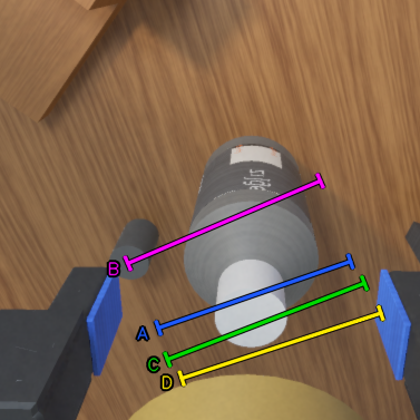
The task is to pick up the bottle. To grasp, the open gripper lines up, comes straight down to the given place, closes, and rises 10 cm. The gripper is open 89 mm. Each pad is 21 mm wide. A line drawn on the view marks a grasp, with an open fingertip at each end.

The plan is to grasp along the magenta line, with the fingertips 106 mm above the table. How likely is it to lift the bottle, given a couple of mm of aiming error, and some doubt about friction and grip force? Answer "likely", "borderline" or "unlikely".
unlikely
